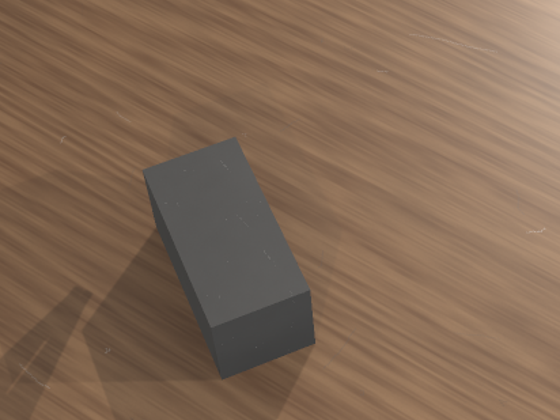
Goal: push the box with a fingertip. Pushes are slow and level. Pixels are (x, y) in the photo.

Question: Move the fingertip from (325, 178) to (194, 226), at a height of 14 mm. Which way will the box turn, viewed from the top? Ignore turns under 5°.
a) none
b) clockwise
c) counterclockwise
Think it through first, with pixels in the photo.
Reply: In the photo, it goes mostly left.
The center of mass is at (228, 256). Projected to the push's height, it's at (230, 268).
The push's line passes above the center of mass.
Pushing left, above the center of mass, turns it counterclockwise.
Answer: c
